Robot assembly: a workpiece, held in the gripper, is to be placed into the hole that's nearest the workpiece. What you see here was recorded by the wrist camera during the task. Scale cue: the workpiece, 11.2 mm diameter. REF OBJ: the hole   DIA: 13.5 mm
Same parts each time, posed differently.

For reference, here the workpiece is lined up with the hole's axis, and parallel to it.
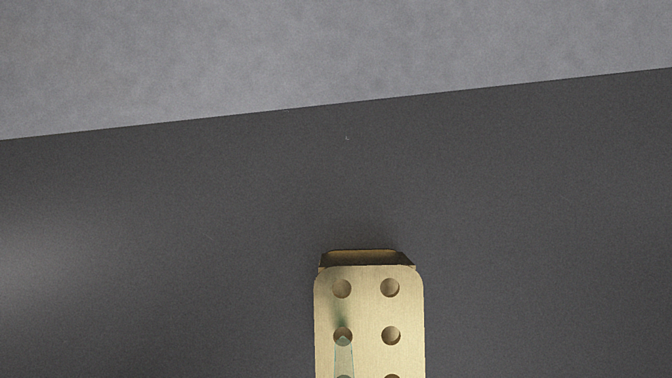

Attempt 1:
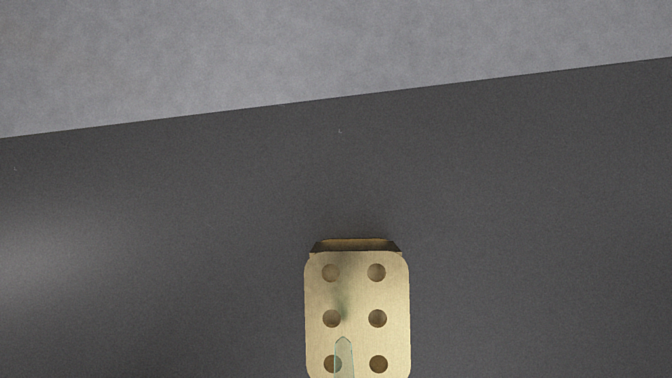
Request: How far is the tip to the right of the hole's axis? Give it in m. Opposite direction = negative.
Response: 0.009
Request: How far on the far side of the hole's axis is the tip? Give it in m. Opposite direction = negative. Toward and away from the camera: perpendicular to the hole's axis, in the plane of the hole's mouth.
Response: 0.007
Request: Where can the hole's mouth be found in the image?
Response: (331, 318)
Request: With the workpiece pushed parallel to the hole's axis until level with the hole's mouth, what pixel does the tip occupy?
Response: (343, 329)
